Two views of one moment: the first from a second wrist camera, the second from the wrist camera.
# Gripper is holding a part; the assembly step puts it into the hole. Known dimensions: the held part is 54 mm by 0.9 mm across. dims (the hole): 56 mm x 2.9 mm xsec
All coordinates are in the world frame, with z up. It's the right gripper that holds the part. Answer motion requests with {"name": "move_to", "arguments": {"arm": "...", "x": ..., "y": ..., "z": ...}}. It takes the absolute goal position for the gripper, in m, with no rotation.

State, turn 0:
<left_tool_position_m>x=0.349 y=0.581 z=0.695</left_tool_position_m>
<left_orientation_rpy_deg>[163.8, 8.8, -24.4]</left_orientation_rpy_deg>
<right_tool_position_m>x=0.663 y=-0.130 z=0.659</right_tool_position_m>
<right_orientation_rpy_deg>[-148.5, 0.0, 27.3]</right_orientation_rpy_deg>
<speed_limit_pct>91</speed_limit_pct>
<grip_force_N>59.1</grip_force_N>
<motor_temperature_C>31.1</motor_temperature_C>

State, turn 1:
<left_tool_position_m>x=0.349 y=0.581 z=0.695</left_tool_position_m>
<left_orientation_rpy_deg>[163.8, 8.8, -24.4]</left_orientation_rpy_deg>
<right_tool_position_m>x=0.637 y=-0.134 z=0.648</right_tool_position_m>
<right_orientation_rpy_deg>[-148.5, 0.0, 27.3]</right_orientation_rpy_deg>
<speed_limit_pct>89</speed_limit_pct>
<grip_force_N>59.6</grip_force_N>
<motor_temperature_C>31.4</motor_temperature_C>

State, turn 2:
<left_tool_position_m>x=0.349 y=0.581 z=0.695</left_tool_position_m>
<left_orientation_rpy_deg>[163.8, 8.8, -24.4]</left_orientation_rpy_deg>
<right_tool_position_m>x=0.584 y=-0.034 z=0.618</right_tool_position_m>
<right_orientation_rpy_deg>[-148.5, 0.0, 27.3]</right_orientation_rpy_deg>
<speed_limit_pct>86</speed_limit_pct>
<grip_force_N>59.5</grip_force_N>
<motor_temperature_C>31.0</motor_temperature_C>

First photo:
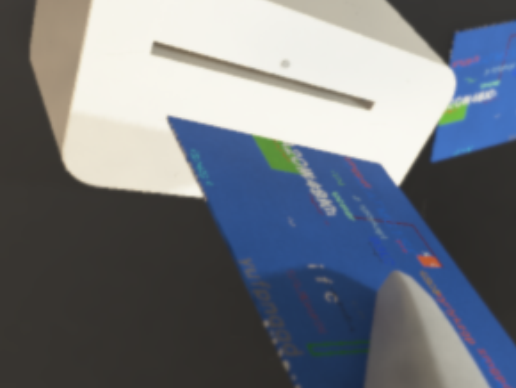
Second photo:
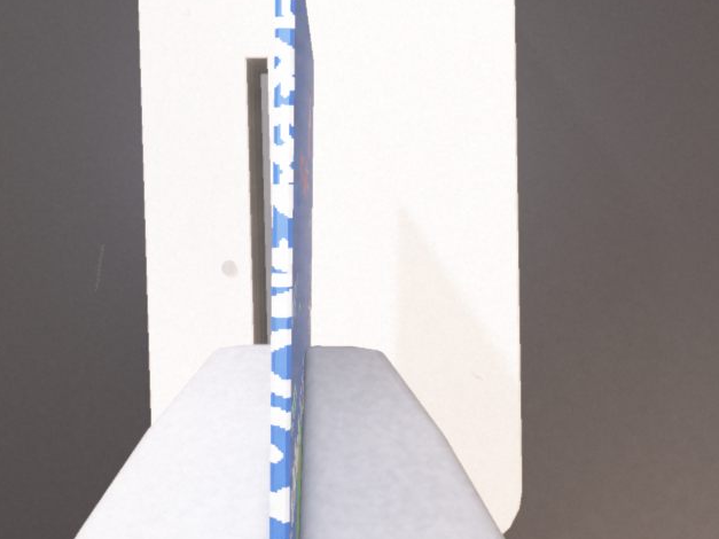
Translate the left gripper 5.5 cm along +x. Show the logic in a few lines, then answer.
Now at x=0.349 y=0.581 z=0.695
Move by x=0.055 y=0.000 z=0.000
x: 0.349 + 0.055 = 0.404
y: 0.581 + 0.000 = 0.581
z: 0.695 + 0.000 = 0.695
Final answer: {"name": "move_to", "arguments": {"arm": "left", "x": 0.404, "y": 0.581, "z": 0.695}}
